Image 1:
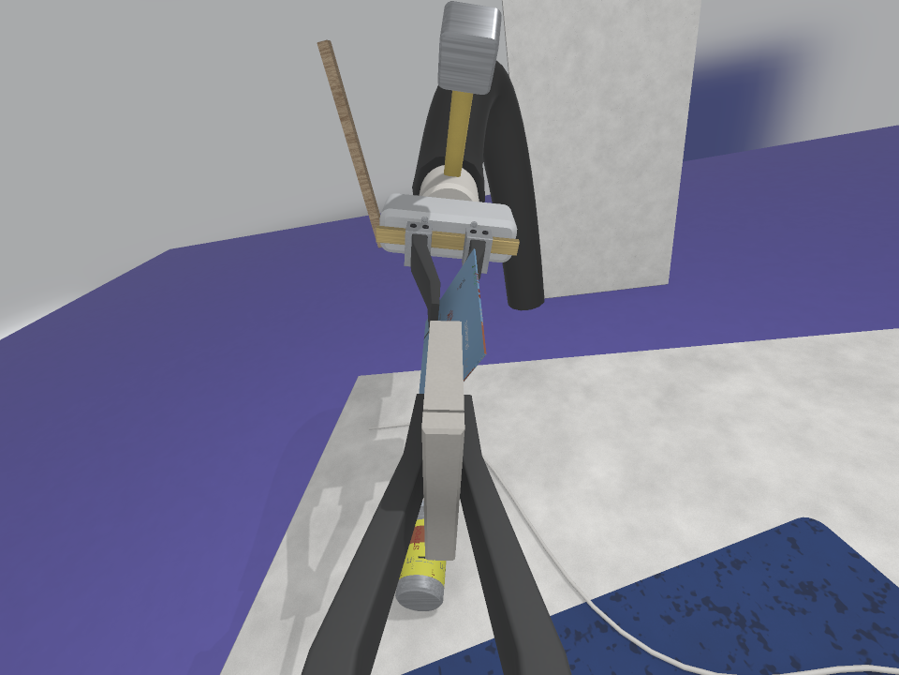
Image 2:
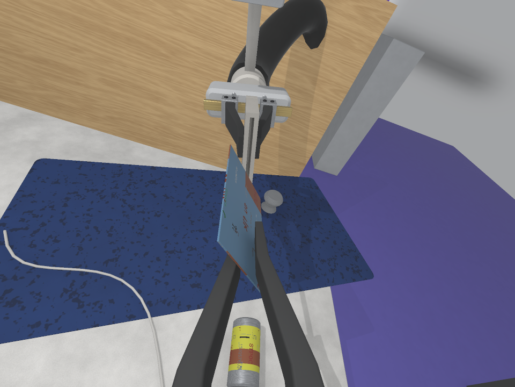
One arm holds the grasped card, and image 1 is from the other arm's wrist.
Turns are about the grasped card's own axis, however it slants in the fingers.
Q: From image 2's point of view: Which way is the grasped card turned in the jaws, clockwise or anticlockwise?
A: anticlockwise

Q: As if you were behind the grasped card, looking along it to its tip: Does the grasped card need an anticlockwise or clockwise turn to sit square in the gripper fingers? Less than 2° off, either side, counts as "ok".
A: clockwise

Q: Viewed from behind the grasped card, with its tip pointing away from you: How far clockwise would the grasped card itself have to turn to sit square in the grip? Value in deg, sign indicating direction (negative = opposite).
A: 24

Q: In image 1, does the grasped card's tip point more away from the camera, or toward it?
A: toward

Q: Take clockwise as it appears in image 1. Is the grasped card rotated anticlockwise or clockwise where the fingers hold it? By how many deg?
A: 24° clockwise
